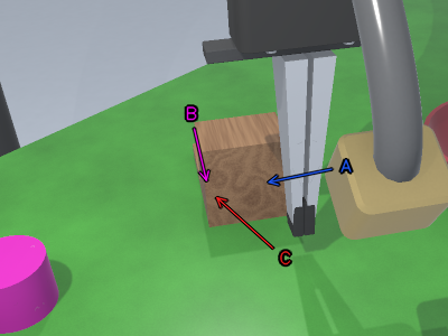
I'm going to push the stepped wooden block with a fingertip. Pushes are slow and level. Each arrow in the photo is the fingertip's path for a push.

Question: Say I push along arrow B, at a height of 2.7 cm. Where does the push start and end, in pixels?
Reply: From (194, 128) to (206, 180)

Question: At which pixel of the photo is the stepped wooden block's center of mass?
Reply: (240, 167)

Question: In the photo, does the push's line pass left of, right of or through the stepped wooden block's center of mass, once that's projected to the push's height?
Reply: Left of it

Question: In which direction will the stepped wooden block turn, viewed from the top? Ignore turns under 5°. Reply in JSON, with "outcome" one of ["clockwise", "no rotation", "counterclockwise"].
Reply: {"outcome": "counterclockwise"}
